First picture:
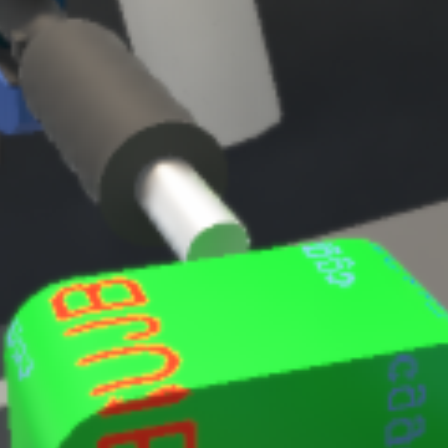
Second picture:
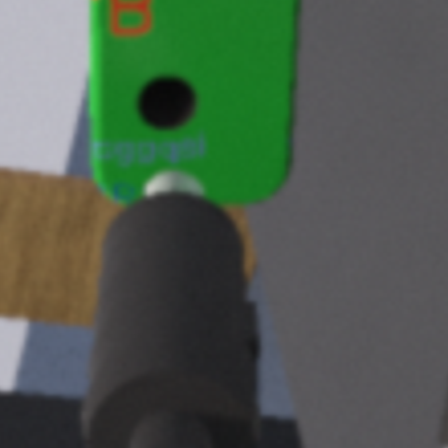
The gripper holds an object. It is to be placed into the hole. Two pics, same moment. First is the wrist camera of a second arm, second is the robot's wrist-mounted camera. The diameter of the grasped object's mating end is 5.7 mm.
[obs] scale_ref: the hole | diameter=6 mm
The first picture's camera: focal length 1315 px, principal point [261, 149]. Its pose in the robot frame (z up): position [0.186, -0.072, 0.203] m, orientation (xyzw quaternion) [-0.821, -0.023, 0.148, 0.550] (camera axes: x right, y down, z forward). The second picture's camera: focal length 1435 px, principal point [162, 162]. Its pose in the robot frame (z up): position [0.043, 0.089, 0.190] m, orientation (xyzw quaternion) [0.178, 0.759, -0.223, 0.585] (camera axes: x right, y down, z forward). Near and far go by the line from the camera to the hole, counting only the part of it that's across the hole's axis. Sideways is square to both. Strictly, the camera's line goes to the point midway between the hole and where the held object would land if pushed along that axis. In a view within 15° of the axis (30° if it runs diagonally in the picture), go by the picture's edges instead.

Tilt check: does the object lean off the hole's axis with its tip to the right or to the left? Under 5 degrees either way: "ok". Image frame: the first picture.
ok
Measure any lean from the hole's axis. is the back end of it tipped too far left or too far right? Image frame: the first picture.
left
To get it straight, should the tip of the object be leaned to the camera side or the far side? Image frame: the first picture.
Lean it 6° to the camera side.
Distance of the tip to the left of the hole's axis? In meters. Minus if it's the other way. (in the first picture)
-0.003
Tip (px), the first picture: [218, 251]
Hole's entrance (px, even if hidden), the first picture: [235, 347]
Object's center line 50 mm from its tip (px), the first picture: [49, 43]
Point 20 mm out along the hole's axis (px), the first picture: [162, 232]
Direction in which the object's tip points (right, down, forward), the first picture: [0.40, 0.40, -0.82]
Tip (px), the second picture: [173, 198]
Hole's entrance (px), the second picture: [167, 103]
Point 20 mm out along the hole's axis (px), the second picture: [181, 194]
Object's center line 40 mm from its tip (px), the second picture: [171, 430]
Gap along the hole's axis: 0.015 m
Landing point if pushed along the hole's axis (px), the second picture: [164, 132]
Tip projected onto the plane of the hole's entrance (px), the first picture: [279, 336]
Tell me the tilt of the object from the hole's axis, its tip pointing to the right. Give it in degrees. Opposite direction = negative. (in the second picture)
3
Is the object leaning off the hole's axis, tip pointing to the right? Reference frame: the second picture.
Yes
